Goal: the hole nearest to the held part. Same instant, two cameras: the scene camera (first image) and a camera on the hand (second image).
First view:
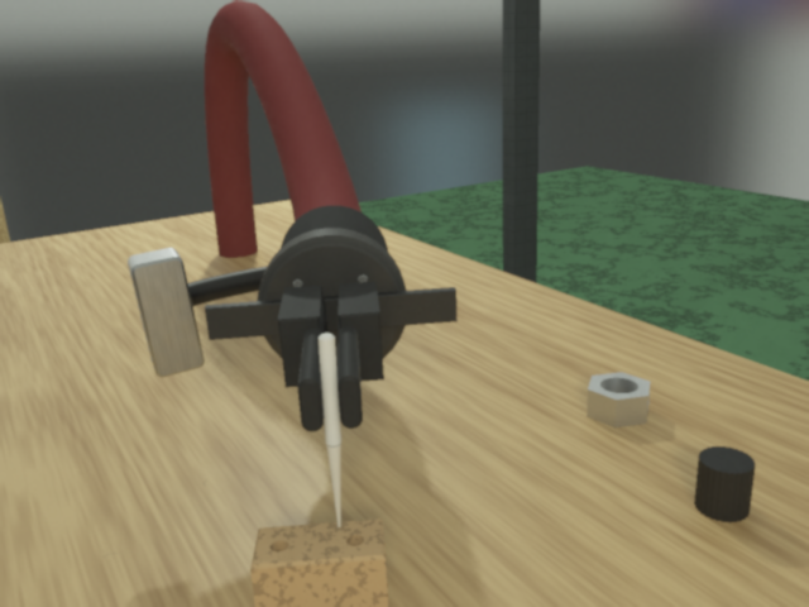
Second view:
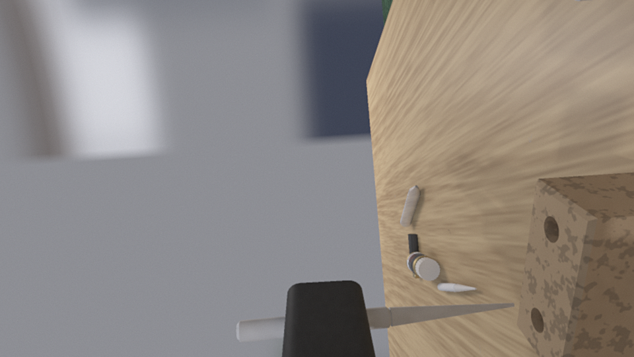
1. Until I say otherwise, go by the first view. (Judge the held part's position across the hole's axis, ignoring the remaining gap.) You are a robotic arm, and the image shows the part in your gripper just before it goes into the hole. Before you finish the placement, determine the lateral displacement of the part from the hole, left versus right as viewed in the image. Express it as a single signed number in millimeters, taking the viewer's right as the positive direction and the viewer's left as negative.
-6.3 mm
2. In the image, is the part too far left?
Yes
